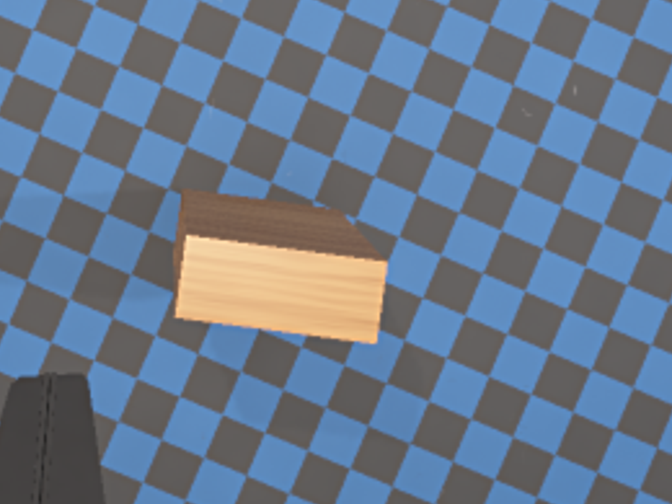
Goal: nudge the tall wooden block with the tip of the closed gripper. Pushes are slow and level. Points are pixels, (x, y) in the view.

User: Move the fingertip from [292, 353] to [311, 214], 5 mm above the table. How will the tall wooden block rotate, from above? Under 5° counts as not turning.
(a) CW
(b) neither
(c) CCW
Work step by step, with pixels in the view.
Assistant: In the view, it goes mostly up.
The center of mass is at [267, 256]. Projected to the push's height, it's at [257, 233].
The push's line passes right of the center of mass.
Pushing up, right of the center of mass, turns it counterclockwise.
Answer: c
